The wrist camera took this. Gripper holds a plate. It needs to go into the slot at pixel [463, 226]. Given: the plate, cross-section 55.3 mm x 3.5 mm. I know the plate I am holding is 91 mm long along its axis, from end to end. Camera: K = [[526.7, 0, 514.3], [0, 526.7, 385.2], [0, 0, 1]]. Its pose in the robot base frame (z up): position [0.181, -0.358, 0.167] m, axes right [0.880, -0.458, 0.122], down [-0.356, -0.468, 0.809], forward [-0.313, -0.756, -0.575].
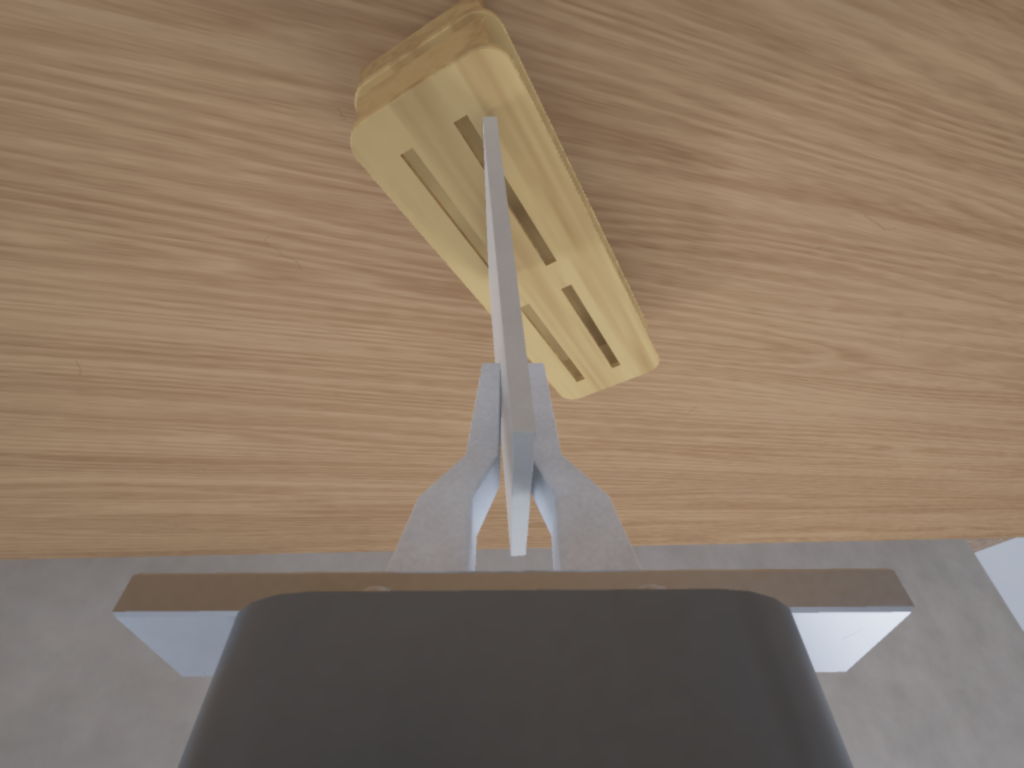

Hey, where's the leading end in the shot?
[492, 212]

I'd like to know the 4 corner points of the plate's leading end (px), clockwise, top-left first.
[482, 116], [496, 116], [499, 283], [488, 283]

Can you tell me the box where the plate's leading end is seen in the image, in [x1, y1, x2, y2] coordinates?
[482, 116, 499, 283]

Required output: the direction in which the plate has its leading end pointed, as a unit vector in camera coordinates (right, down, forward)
[-0.08, -0.81, 0.58]

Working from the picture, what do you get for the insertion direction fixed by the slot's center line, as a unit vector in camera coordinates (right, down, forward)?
[-0.12, -0.81, 0.58]

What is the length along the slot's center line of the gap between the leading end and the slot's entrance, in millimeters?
1.6

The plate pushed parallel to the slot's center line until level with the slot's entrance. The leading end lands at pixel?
[491, 208]

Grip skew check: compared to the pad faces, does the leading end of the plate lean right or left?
Left

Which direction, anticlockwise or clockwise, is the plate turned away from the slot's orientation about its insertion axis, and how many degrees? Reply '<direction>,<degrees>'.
clockwise,28

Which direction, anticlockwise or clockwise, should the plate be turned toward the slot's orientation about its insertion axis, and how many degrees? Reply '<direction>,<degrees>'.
anticlockwise,28

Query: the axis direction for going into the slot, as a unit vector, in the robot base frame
[0.00, 0.00, -1.00]

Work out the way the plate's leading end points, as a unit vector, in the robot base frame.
[0.03, -0.02, -1.00]

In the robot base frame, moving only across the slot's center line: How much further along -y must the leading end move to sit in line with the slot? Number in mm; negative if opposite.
1.0

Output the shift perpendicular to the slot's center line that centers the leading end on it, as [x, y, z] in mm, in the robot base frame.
[-10.1, -1.0, 0.0]

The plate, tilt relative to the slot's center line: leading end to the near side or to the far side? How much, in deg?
1 degree to the far side

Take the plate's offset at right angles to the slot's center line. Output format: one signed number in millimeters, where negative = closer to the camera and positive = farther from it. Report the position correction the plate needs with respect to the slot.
5.1

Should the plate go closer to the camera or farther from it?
Farther

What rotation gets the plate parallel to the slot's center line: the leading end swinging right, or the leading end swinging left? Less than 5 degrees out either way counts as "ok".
ok

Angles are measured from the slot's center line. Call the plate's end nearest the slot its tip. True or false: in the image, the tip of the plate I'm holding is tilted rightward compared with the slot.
True
